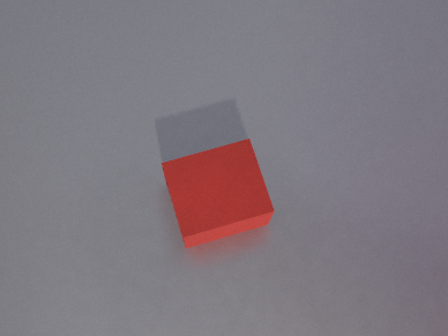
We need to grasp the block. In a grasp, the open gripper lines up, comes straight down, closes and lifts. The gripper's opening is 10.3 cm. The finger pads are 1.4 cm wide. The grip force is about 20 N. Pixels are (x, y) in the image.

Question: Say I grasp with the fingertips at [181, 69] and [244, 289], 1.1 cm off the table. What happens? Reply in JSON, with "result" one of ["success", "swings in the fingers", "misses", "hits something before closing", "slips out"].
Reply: {"result": "success"}
